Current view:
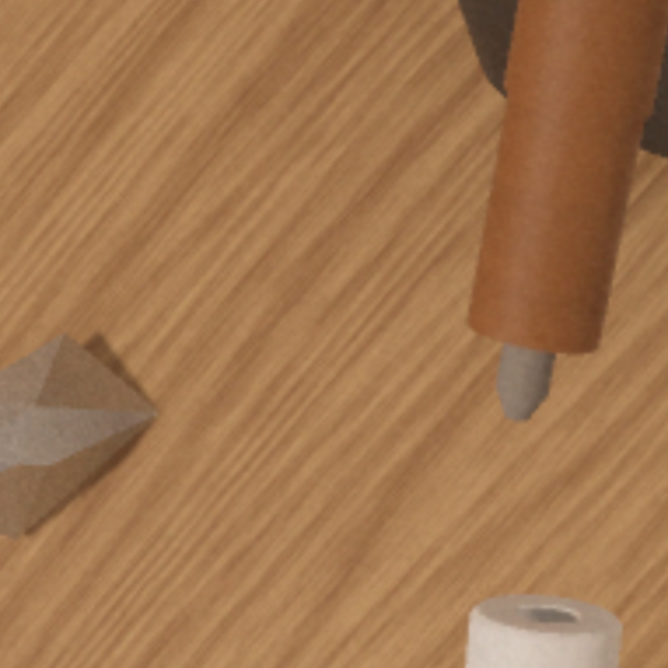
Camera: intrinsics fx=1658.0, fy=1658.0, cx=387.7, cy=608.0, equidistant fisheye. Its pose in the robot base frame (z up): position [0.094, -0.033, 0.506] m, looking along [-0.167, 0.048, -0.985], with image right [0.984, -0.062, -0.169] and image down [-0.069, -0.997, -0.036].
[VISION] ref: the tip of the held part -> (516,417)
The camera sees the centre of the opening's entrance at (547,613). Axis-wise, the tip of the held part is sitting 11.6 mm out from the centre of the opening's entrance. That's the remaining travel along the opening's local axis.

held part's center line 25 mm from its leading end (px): (588,43)
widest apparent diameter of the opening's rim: 62 px
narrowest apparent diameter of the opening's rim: 16 px
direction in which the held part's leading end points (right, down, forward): [-0.16, 0.91, 0.39]
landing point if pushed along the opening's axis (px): (501,587)
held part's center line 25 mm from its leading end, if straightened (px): (546,38)

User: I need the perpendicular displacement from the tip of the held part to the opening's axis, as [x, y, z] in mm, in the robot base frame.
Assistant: [3.3, -2.1, 4.9]

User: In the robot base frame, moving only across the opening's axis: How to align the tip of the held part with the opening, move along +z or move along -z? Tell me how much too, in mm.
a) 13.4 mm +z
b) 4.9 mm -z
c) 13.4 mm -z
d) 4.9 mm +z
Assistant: d

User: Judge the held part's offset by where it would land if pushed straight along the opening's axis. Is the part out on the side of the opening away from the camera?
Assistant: Yes

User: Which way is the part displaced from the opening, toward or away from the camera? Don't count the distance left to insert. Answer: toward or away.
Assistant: away

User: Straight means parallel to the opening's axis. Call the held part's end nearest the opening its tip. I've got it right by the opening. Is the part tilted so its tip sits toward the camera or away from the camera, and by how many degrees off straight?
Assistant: Tip away from the camera, 7°

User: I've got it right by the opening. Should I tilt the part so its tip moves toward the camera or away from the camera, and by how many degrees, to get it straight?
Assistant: Tip toward the camera, 7°

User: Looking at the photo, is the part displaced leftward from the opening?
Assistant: Yes

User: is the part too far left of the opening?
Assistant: yes

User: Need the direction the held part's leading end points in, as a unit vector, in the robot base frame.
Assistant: [-0.29, -0.88, -0.39]

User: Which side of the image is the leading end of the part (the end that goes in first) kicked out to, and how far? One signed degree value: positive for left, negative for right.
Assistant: 6°

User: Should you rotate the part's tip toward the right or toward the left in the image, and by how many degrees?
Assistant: Toward the right, 6°

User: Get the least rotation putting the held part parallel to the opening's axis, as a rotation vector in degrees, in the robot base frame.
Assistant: [-6, -1, 6]
